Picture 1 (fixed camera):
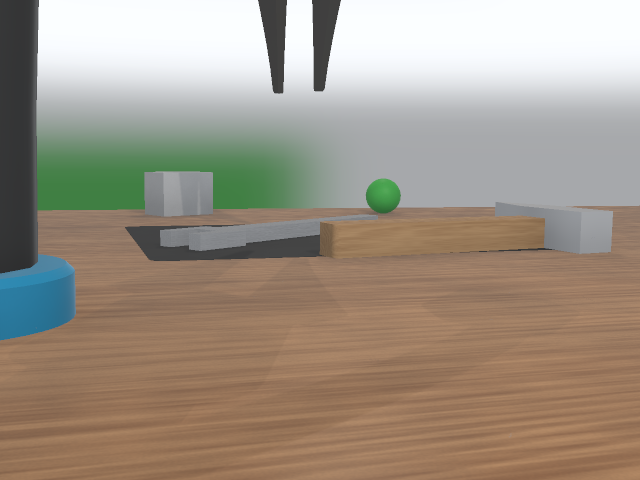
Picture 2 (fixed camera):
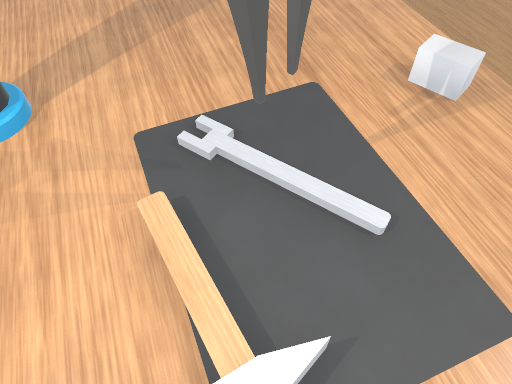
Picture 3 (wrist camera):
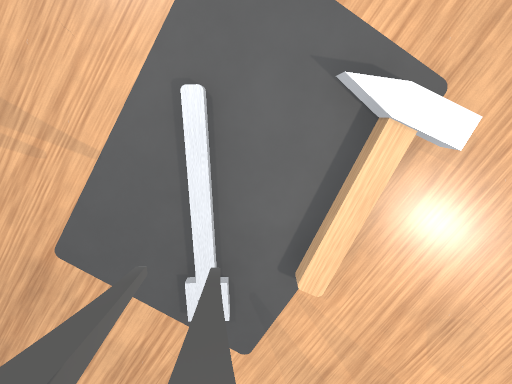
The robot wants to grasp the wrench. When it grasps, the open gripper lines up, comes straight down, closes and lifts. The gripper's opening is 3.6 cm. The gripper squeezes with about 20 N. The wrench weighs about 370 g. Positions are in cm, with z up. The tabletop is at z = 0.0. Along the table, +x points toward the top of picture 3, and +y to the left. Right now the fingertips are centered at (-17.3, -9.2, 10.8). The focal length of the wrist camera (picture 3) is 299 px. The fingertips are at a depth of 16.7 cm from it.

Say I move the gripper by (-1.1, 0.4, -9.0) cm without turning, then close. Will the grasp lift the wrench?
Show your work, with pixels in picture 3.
Open fingertips: (182, 228) and (224, 229)
Their height above the table: 1.8 cm
Way in: clear.
Between the pads: nothing. They close 0.7 cm short of it.
Answer: No
